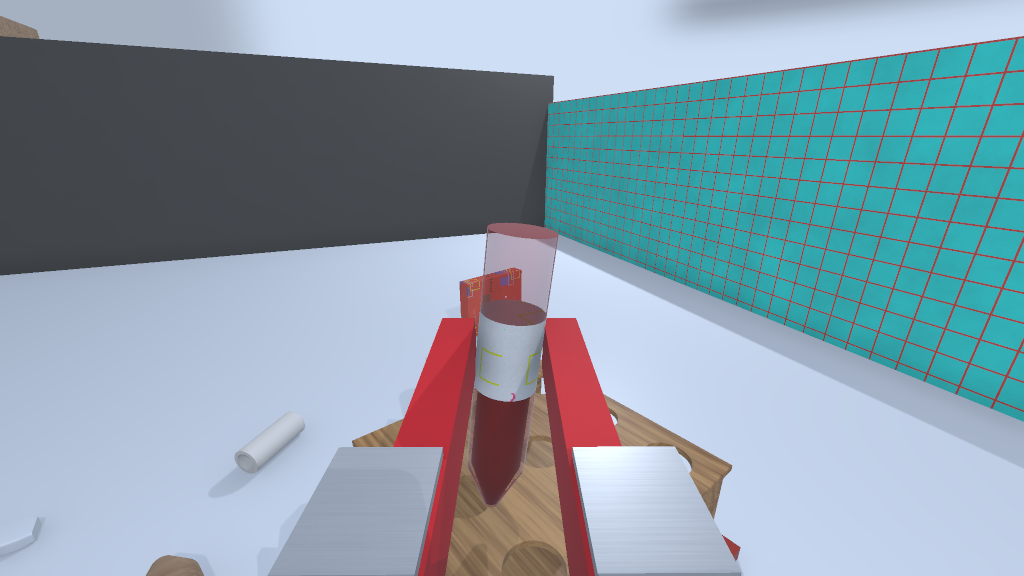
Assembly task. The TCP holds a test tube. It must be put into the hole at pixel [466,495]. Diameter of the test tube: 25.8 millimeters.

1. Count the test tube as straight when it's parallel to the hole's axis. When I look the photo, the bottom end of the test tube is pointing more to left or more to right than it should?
left

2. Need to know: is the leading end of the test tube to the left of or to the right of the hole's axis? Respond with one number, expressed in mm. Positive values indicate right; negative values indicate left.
11.8

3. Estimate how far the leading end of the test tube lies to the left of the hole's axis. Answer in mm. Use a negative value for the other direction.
-11.8

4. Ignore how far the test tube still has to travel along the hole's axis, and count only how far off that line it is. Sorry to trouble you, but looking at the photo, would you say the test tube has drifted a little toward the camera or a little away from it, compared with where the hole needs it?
toward

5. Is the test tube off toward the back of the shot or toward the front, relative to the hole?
Toward the front
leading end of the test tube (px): (491, 501)
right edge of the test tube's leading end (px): (498, 501)
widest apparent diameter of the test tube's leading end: 14 px
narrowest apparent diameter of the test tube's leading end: 11 px
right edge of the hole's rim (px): (493, 493)
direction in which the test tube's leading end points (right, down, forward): [-0.11, 0.93, 0.34]
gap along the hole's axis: 11.3 mm
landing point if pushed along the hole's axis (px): (491, 519)
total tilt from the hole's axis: 6.0°
